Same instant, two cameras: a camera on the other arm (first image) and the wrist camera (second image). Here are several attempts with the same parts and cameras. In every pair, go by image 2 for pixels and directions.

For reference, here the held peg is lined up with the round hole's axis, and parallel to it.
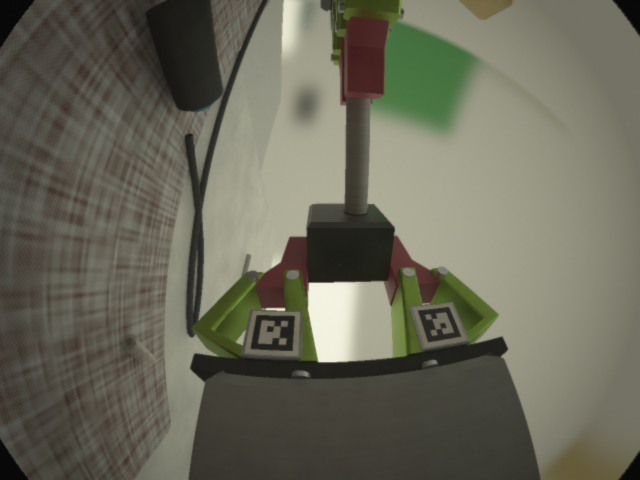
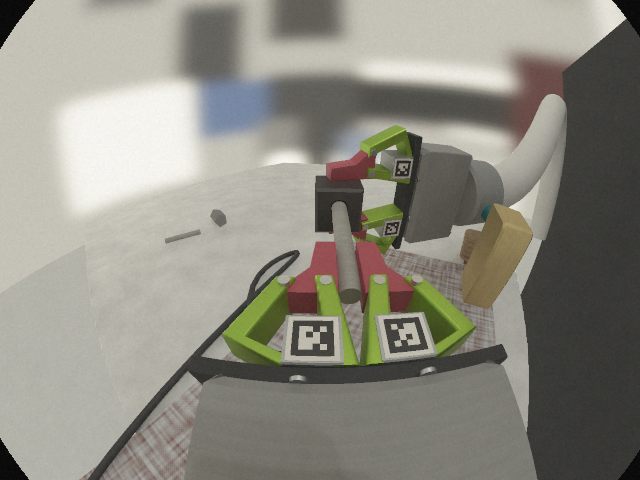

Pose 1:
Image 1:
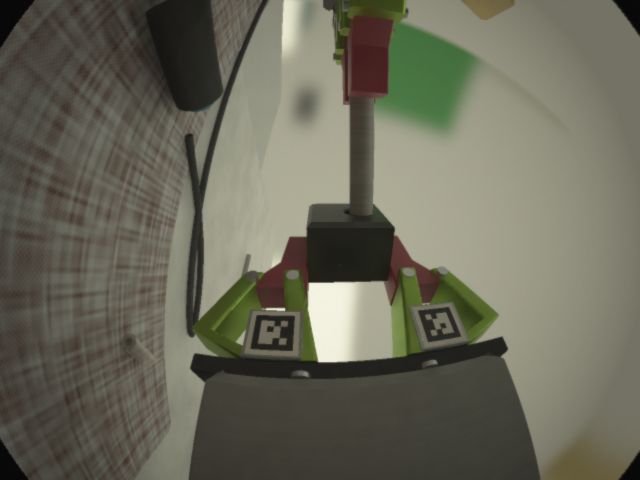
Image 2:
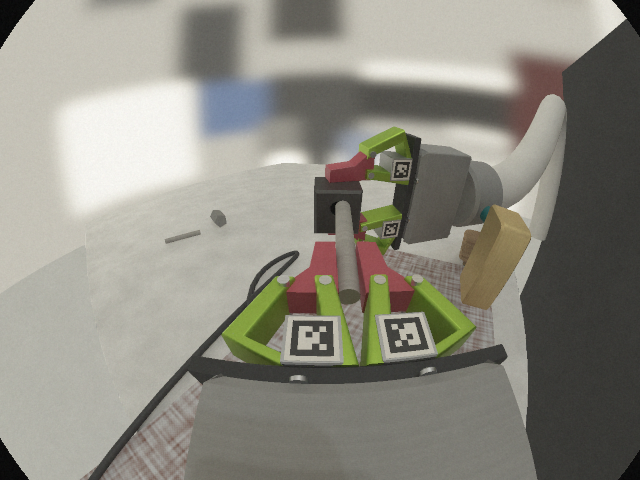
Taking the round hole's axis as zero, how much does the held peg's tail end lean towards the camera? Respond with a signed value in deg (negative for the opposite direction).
0
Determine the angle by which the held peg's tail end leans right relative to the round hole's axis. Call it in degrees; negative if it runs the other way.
-2
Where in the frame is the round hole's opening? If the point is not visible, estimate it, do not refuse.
(338, 209)
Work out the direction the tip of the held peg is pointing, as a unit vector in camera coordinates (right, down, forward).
[0.03, -0.60, 0.80]

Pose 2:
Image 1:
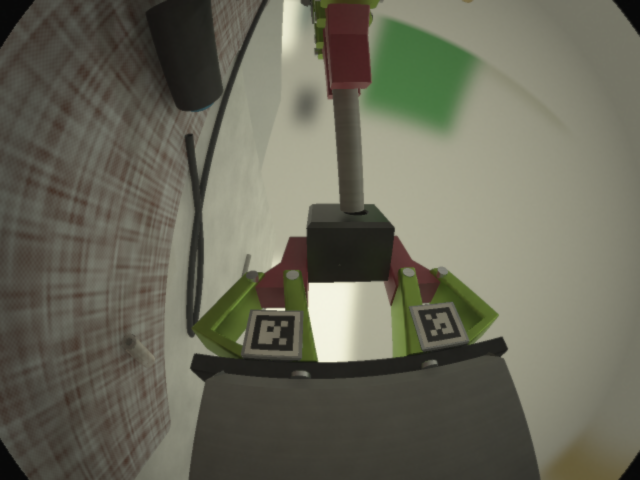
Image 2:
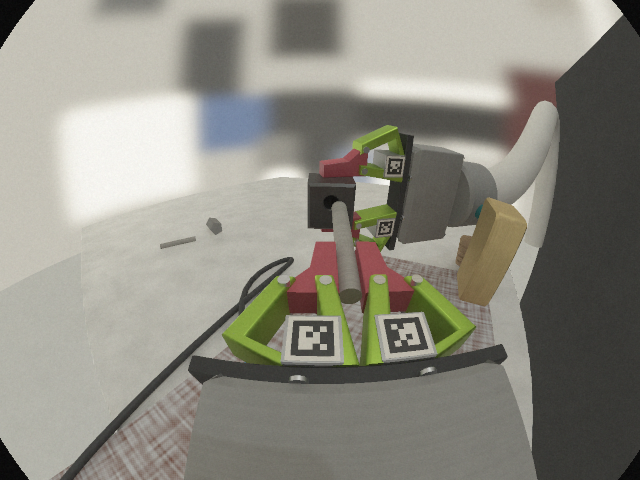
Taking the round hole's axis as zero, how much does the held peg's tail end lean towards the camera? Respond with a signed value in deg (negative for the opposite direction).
-4
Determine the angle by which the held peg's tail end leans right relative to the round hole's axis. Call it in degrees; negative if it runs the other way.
-1
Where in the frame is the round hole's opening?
(331, 203)
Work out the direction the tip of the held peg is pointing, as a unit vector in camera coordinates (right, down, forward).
[-0.01, -0.59, 0.80]

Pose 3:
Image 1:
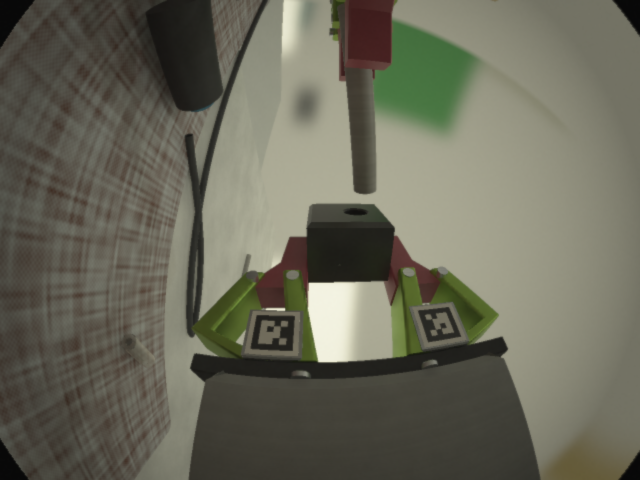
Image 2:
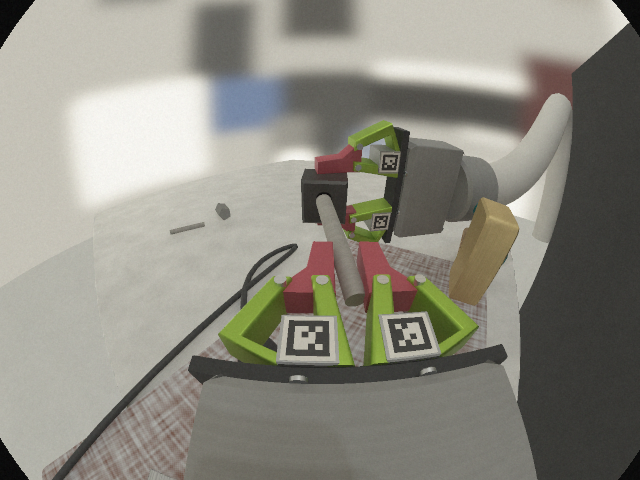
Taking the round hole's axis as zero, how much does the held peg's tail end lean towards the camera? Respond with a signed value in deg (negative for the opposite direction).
-5
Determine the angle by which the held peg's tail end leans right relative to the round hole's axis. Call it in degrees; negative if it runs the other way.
13
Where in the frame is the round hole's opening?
(324, 199)
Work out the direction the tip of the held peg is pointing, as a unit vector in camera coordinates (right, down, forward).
[-0.18, -0.68, 0.71]
